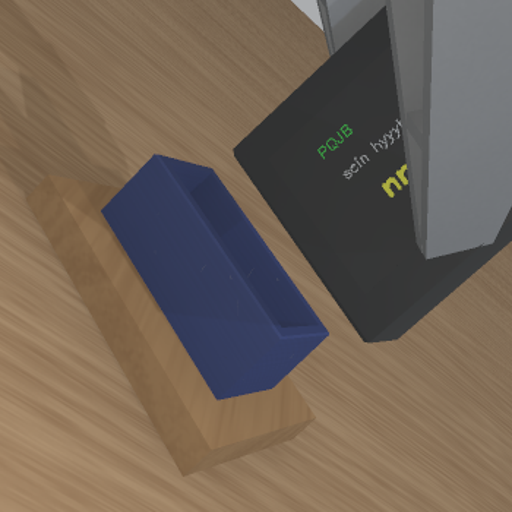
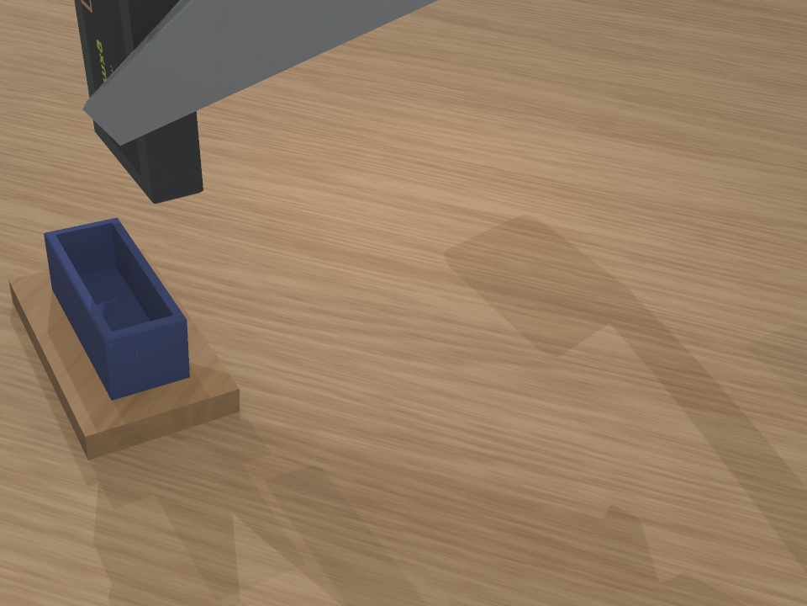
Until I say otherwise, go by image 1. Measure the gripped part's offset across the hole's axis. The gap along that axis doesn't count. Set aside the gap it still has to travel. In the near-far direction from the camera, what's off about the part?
It's too near the camera.

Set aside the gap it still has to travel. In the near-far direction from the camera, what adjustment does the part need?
Move it farther from the camera.

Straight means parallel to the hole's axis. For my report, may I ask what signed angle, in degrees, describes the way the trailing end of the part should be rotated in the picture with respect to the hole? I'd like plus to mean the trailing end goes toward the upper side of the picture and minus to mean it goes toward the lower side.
+2.3°

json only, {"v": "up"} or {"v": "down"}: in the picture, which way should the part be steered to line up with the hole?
{"v": "up"}

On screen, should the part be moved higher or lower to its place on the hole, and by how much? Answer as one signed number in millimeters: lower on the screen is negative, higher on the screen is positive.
+9.4 mm

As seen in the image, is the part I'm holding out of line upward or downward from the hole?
downward
